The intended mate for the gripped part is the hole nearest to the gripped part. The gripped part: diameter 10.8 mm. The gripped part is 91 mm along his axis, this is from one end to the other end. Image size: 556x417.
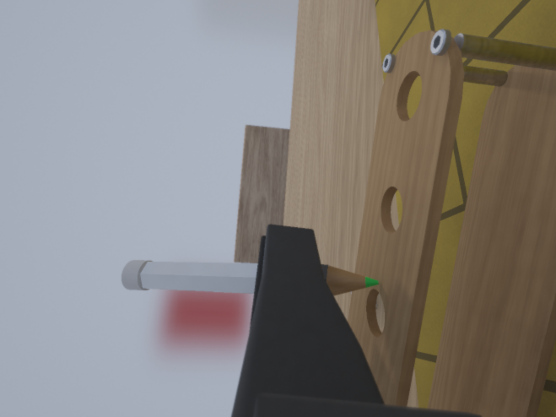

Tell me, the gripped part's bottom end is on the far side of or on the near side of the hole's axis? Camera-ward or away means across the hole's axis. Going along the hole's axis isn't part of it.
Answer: Near side
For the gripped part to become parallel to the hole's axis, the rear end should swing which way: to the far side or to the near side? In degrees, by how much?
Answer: 26° to the near side
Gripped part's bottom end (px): (378, 282)
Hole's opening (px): (374, 312)
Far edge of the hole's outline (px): (366, 311)
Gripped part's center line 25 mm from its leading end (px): (297, 280)
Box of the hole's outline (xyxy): [366, 288, 384, 337]
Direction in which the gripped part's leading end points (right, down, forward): [0.95, -0.06, -0.30]
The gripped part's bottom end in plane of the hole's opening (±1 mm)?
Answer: Yes
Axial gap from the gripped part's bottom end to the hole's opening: 0.4 mm
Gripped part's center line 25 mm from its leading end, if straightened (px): (296, 279)
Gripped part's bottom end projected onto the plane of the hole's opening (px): (379, 282)
